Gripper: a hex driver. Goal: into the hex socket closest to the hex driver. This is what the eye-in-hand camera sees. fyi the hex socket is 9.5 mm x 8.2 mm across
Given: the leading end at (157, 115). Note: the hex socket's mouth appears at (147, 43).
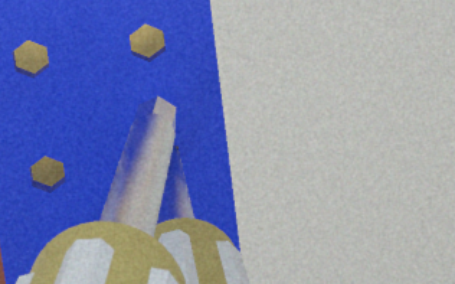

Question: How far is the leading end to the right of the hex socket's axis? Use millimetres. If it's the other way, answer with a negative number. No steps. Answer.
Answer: -0.9

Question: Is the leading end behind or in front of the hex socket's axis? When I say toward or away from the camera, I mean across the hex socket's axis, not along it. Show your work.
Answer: Leading end at (157, 115), hex socket at (147, 43)
Gap along the axis ≈ 41.0 mm
Pushed straight in, it lands at (146, 57)
Its miss has a component of 14.3 px away from the viewer
Scale that way ≈ 4.07 px/mm
Offset = 14.3 / 4.07 = 3.5 mm
Answer: Behind

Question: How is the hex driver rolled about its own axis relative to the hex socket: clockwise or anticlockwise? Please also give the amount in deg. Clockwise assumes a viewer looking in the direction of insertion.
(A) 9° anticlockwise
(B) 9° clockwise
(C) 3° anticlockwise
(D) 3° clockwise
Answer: B

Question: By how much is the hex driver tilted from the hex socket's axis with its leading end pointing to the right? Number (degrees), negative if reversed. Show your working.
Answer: Leading end at (157, 115)
50 mm back along its center line: (124, 237)
If it were straight, that would be at (178, 228)
The difference has a component of 55.3 px to the left
At about 6.71 px/mm, that's 55.3 / 6.71 = 8.2 mm
Its tail end leans asin(8.2 / 50) = 9° that way, so its leading end points to the right
Answer: 9
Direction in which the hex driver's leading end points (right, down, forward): [0.11, -0.15, 0.98]
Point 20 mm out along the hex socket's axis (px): (152, 67)
